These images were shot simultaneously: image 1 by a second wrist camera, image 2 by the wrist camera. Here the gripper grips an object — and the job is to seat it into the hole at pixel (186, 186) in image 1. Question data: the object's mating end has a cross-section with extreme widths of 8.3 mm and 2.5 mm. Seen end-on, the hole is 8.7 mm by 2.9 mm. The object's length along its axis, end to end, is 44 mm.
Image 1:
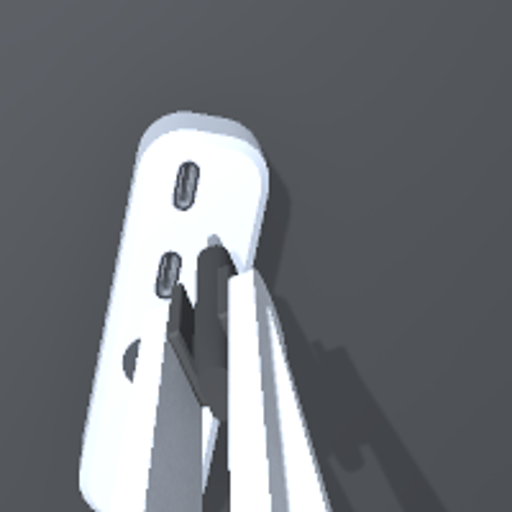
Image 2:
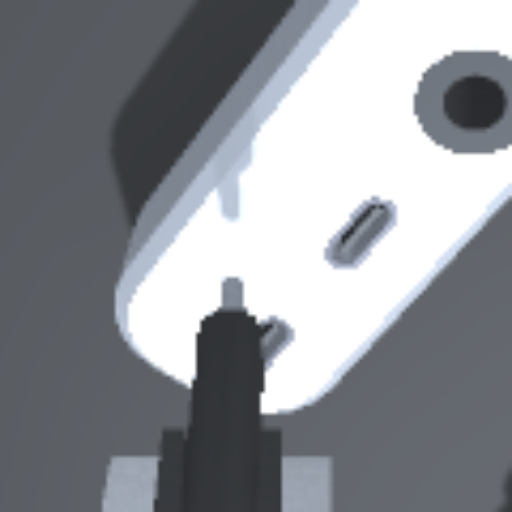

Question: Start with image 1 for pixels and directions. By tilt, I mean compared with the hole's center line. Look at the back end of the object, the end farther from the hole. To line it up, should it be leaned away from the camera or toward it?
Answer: Toward it

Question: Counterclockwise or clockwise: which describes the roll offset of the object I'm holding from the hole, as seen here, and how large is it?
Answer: Counterclockwise, 34°.

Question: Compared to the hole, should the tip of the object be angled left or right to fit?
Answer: Left.

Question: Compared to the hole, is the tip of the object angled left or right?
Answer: Right.

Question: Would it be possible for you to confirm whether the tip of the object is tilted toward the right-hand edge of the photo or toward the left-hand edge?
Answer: It is tilted toward the right-hand edge.

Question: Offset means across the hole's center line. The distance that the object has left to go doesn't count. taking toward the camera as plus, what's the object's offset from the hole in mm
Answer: -11.0 mm

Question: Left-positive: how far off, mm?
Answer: -4.4 mm

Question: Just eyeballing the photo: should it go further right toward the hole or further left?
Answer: It should go further left.
